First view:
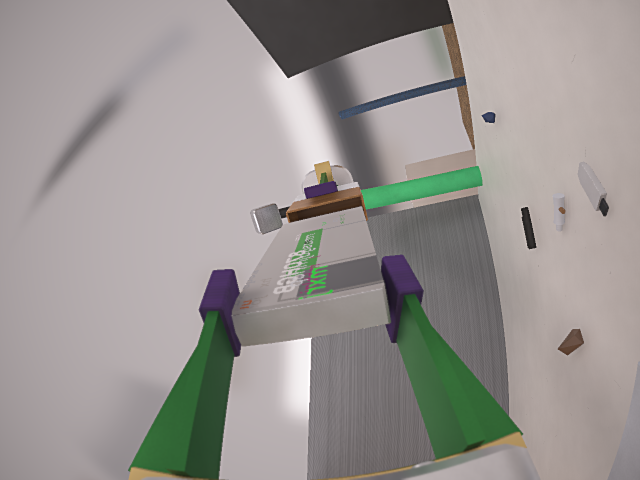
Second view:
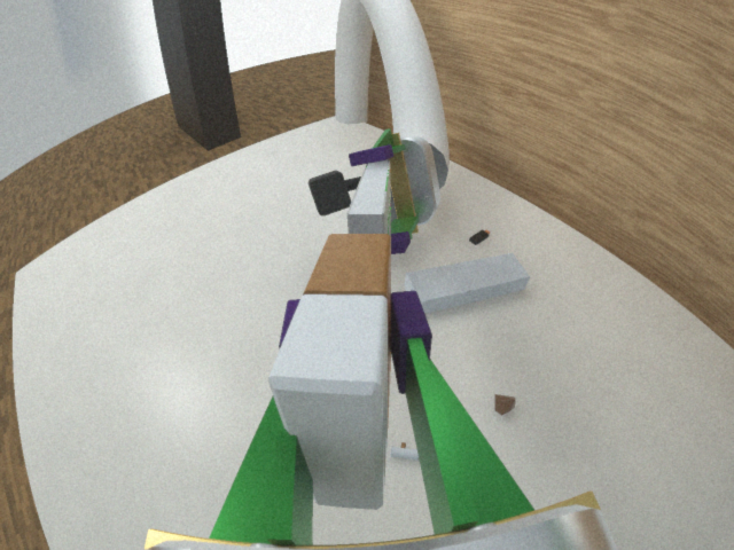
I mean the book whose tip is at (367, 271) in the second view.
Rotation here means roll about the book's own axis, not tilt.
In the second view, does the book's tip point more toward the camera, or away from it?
toward

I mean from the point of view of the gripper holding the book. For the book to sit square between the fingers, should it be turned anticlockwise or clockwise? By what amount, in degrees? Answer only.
clockwise, 10.8 degrees

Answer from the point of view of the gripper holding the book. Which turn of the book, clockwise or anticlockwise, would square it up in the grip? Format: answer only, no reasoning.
clockwise

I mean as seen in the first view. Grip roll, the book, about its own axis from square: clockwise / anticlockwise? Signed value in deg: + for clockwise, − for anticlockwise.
-10.8
